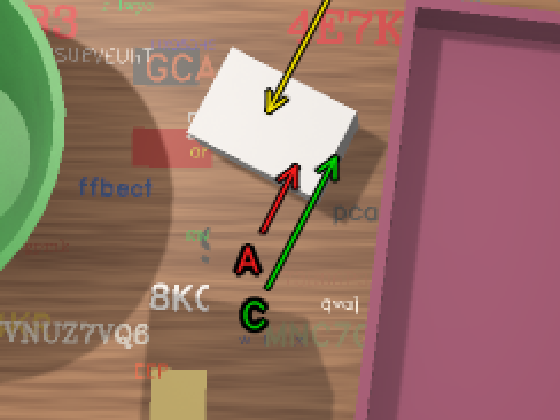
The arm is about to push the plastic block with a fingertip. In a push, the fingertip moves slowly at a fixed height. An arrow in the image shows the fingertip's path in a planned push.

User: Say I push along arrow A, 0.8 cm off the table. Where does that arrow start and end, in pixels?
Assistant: From (262, 231) to (295, 167)

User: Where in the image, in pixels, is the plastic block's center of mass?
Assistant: (276, 128)

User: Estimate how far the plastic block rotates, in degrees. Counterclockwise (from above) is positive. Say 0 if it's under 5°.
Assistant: 22
